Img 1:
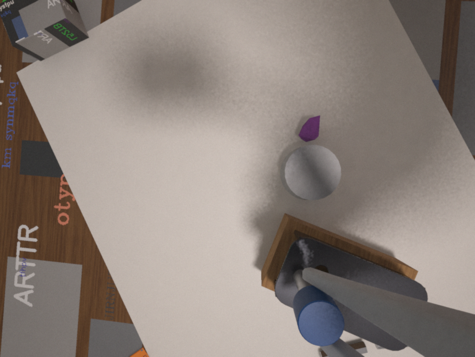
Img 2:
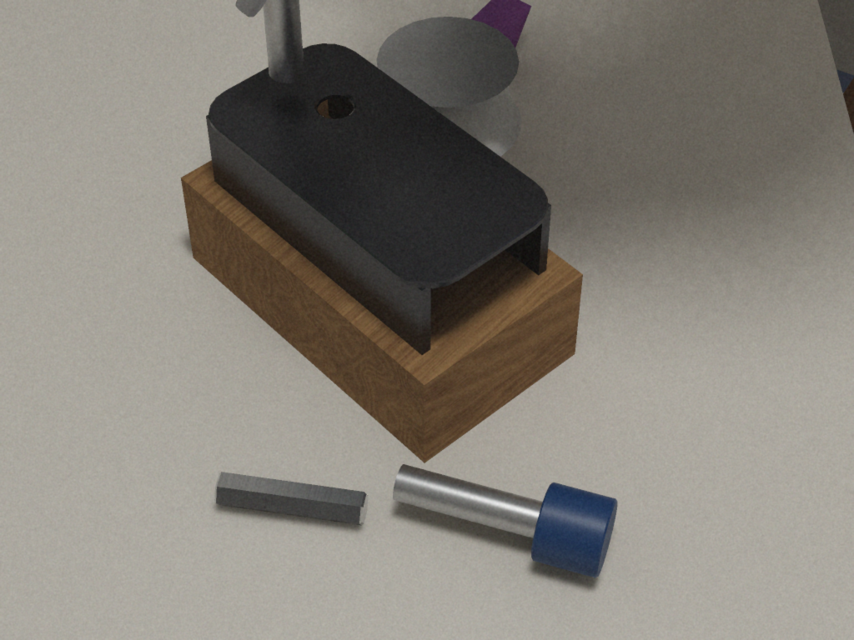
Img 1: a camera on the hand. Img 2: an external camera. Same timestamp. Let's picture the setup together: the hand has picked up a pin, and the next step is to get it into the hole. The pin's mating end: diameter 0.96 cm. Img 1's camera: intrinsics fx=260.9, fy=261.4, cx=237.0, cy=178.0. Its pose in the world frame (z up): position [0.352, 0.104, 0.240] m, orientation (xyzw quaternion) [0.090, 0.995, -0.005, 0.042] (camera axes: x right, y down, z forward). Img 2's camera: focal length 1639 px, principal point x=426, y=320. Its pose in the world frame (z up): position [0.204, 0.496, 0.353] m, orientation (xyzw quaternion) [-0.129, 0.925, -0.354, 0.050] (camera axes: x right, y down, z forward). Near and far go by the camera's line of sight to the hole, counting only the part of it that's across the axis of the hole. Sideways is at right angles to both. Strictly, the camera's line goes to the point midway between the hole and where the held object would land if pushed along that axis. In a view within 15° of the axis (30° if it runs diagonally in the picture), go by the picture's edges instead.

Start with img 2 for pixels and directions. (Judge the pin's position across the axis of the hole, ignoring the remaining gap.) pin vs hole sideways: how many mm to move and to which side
12.6 mm, right
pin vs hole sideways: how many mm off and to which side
12.6 mm, left
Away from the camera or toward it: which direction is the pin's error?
Away from the camera.
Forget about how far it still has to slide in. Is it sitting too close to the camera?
No
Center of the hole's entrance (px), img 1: x=321, y=273
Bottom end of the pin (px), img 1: x=300, y=276
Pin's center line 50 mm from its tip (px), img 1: x=318, y=317
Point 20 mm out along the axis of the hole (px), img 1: x=329, y=285
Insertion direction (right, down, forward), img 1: [0.09, 0.00, 1.00]
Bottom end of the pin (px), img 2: x=286, y=71
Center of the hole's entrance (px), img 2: x=335, y=105
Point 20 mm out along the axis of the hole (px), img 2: x=332, y=47
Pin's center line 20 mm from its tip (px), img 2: x=281, y=12
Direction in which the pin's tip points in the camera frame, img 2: [0.00, 0.66, 0.75]
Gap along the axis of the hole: 6.7 mm
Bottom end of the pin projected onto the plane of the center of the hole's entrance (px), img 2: x=288, y=90
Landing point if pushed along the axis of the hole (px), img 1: x=299, y=273
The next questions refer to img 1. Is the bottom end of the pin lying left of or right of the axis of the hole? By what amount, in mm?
Left, 13.0 mm
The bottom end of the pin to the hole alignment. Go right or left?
Right
